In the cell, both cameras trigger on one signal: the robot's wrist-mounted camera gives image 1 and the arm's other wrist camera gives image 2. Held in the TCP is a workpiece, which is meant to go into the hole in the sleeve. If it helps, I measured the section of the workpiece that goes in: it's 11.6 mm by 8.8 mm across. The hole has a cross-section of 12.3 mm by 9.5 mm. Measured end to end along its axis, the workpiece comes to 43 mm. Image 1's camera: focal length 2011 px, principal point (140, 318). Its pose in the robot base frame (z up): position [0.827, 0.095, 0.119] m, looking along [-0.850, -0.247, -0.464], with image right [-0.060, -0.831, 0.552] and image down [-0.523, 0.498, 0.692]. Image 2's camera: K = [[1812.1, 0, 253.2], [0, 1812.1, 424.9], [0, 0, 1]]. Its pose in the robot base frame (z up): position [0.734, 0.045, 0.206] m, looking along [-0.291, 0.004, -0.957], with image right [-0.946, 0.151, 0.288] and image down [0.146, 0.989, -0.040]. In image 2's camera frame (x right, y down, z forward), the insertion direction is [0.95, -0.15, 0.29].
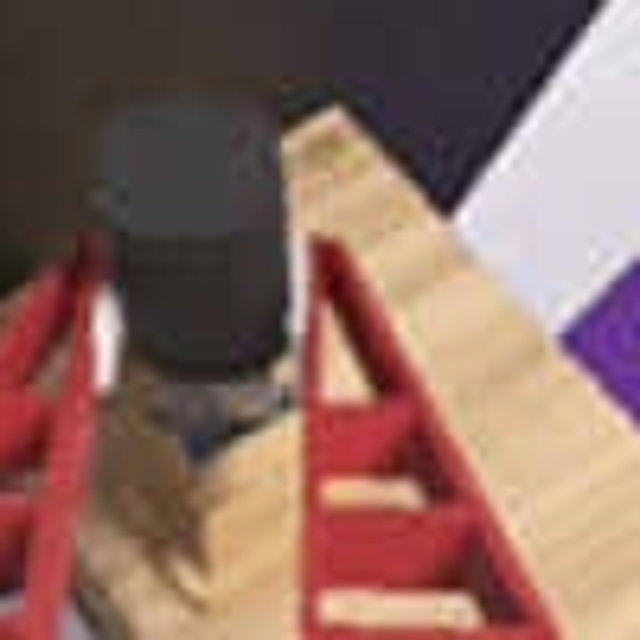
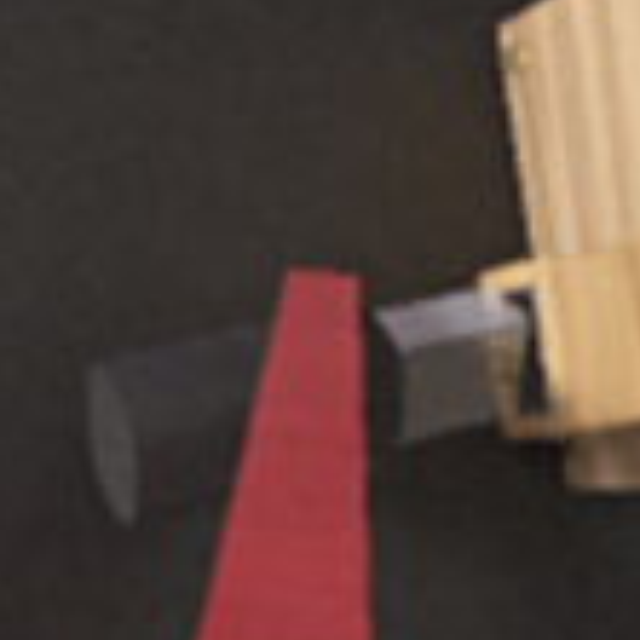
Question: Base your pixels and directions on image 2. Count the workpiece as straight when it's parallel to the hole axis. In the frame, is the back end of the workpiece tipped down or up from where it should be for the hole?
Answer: down
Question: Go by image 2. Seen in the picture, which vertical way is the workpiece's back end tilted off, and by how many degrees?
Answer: Down, 4.5°
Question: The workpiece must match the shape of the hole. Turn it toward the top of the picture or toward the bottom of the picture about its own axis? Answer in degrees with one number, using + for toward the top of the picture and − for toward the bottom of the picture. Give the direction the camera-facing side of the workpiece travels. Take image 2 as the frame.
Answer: 37.0
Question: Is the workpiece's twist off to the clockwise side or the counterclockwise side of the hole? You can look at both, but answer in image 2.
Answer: clockwise
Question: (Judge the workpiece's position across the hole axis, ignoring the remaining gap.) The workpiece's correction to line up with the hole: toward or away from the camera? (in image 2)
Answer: Toward
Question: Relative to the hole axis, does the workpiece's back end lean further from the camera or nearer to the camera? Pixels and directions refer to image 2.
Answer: Nearer
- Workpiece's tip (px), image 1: (220, 388)
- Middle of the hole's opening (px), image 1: (226, 409)
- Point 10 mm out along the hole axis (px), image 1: (224, 358)
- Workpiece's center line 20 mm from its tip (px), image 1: (207, 297)
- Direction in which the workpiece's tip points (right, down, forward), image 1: [0.09, 0.44, 0.89]
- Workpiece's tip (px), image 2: (506, 350)
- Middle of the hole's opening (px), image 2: (526, 350)
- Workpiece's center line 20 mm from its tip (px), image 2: (332, 392)
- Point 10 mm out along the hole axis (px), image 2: (437, 364)
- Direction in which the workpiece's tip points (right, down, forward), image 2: [0.91, -0.22, 0.34]
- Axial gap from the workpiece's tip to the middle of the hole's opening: 2 mm
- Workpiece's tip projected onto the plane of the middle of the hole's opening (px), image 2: (519, 348)
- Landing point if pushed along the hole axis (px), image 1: (220, 396)
